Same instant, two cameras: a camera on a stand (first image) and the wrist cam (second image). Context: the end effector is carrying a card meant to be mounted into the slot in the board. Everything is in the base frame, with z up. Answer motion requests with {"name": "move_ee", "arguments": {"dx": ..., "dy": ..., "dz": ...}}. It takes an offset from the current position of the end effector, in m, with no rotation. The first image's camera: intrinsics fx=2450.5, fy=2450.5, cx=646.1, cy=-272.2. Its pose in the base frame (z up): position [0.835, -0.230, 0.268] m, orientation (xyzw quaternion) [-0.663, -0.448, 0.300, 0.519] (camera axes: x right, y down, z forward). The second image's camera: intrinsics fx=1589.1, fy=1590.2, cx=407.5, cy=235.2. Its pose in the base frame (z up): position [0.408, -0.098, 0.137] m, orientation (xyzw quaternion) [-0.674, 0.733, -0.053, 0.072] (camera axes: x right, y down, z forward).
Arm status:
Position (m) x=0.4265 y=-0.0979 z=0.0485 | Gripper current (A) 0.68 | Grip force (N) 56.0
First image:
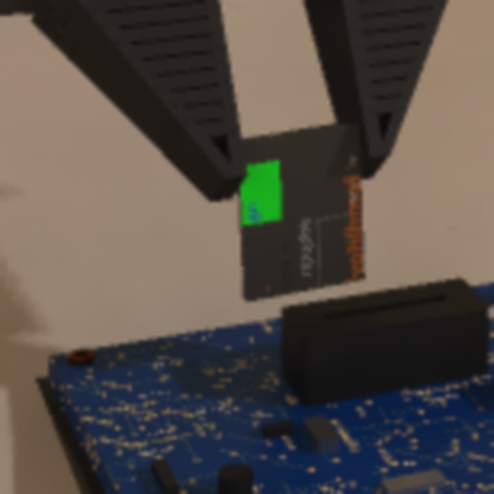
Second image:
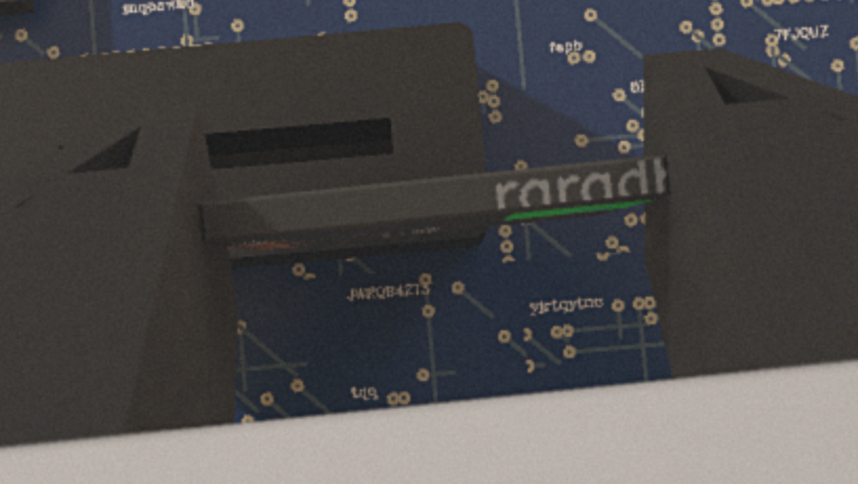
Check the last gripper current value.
0.68 A

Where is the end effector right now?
x=0.4265 y=-0.0979 z=0.0485
